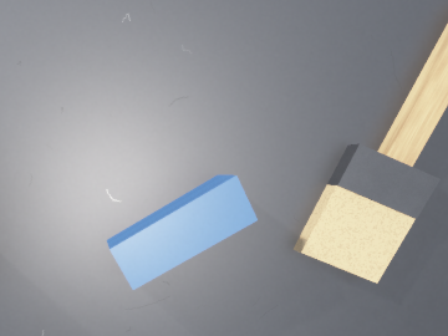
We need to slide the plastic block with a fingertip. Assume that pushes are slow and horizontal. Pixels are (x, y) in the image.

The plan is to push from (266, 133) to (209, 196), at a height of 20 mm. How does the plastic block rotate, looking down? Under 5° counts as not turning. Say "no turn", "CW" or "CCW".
no turn
